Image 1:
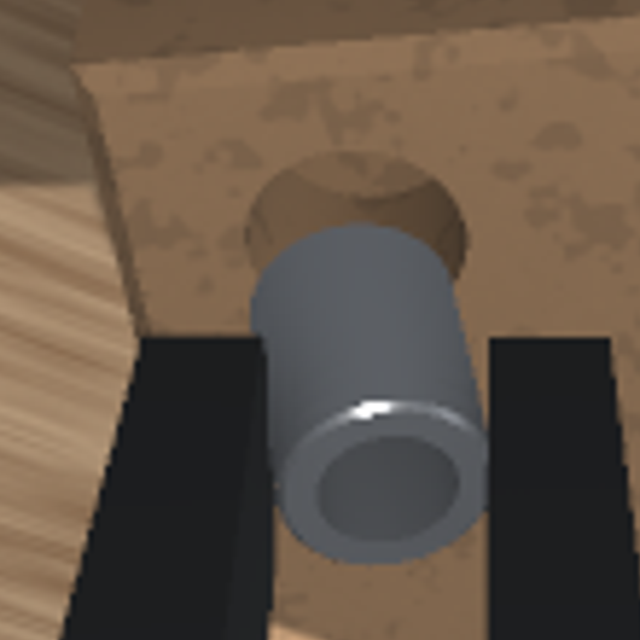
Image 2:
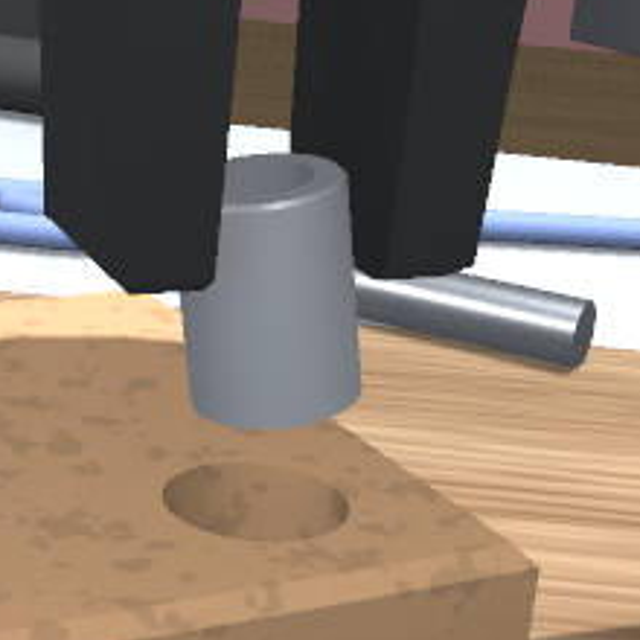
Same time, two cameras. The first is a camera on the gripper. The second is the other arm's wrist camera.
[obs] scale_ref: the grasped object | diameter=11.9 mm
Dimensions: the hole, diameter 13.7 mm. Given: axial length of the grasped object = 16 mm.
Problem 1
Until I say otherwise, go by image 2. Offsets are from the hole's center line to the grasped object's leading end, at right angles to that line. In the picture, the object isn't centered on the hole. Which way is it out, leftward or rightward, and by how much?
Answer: Rightward, 0.8 mm
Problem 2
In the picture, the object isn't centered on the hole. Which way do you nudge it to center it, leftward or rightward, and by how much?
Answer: Leftward, 0.8 mm
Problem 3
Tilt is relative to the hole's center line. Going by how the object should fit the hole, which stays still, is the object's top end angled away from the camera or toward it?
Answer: The top end is angled 4 degrees toward the camera.
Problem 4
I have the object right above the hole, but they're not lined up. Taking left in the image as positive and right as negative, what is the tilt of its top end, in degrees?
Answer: 9°
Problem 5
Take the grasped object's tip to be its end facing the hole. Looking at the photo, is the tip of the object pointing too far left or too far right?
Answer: It's pointing too far right.
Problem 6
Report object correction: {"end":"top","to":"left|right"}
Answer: {"end":"top","to":"right"}
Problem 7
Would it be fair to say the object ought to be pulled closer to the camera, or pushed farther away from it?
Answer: pushed
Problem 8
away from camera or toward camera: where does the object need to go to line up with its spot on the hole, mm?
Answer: away from camera, 2.2 mm
